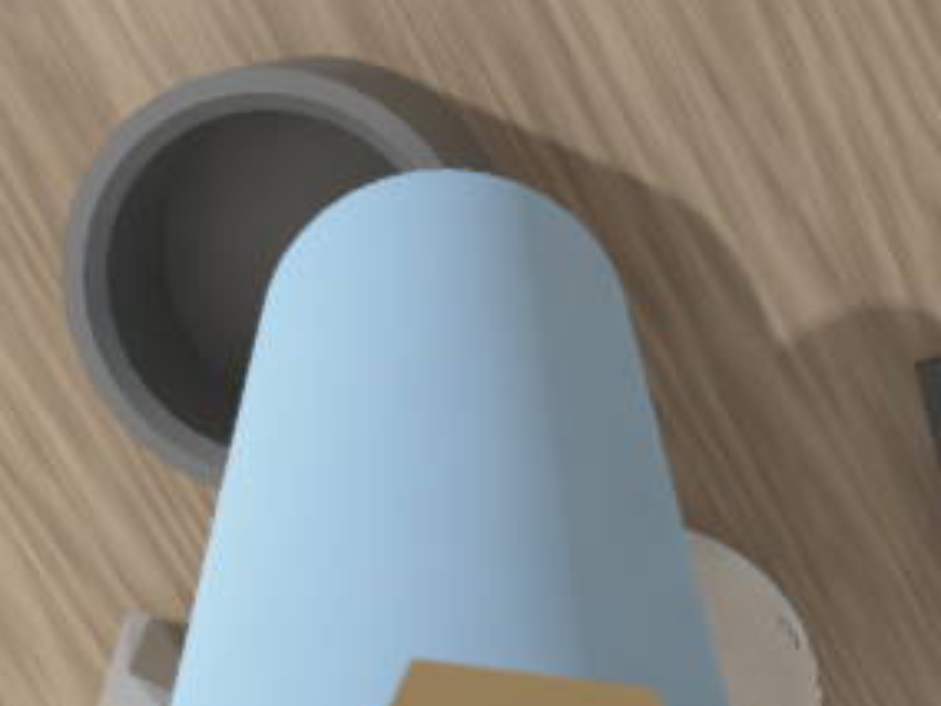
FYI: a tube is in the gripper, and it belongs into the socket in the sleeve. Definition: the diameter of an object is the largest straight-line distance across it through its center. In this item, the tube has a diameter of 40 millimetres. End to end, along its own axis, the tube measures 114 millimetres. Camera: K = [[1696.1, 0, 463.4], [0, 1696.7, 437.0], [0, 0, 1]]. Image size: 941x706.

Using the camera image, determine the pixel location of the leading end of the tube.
(445, 346)
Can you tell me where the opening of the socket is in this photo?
(269, 292)
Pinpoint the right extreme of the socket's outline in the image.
(444, 298)
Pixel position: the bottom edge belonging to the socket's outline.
(274, 463)
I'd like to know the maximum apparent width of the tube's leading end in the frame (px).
368 px
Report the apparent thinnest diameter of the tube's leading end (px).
335 px
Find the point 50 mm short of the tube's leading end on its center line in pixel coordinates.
(448, 596)
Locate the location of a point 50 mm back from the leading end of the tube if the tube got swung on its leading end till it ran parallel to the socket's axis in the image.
(329, 482)
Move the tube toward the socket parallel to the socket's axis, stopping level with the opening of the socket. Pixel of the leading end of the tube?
(456, 334)
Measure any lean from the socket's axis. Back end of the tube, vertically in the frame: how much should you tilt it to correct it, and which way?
11°, up
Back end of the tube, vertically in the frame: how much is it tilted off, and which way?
11°, down
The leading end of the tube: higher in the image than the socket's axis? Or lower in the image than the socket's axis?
lower
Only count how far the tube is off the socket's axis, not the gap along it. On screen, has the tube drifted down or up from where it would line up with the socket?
Down
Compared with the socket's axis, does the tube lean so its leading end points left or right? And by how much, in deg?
left, 11 deg
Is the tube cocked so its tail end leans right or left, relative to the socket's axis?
right
